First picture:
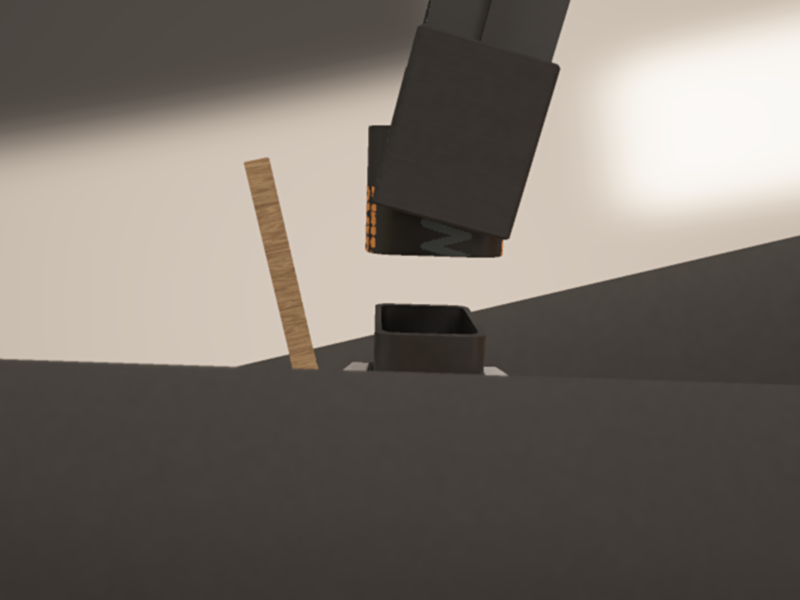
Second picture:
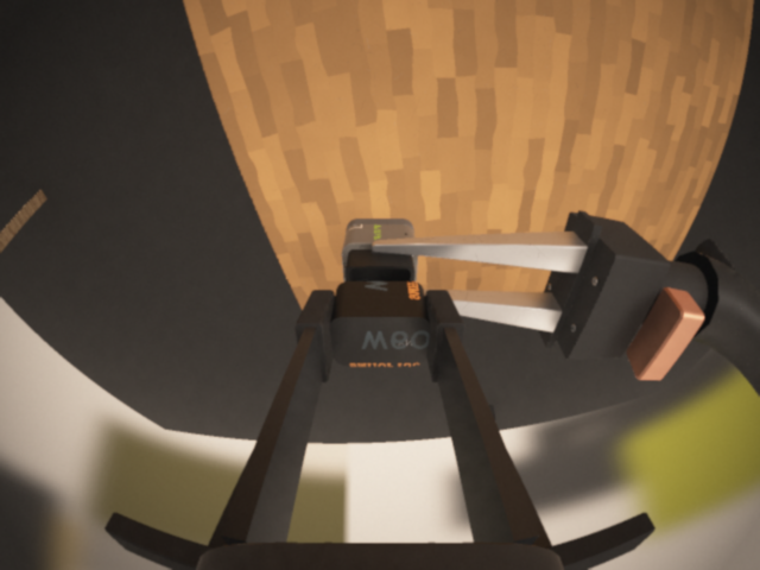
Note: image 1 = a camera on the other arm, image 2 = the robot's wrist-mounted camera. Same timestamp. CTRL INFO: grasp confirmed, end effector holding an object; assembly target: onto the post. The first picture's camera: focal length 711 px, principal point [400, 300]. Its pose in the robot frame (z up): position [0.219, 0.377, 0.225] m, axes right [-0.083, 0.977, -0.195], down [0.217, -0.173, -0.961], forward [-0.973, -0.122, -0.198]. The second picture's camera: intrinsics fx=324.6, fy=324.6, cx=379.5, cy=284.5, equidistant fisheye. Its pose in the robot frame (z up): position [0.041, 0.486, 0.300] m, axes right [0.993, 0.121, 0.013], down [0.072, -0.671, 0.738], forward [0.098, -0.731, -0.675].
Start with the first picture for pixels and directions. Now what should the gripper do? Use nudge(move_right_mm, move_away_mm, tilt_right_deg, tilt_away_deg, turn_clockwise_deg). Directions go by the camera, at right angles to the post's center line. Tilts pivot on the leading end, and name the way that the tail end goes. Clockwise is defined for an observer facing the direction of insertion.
nudge(0.0, 0.0, 0, 0, 0)
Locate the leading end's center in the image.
[429, 246]
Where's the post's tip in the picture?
[425, 318]
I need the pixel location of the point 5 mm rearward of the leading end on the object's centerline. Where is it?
[429, 224]
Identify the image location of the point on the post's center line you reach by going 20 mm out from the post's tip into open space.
[429, 232]
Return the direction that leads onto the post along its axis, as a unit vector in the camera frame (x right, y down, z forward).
[-0.03, 0.98, 0.18]
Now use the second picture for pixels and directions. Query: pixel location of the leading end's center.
[379, 306]
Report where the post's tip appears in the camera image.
[379, 285]
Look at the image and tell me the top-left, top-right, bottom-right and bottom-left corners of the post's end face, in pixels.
[344, 266], [415, 266], [412, 304], [347, 304]
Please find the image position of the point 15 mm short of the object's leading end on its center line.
[379, 326]
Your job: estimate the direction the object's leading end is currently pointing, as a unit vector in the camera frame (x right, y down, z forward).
[0.00, -0.56, 0.83]
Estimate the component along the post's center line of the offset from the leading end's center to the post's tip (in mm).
16.9
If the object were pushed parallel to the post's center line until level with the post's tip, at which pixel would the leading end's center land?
[379, 285]
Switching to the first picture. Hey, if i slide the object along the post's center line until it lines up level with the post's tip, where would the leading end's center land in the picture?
[425, 318]
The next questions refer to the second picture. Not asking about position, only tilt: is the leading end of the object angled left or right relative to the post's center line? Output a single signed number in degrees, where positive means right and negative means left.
0
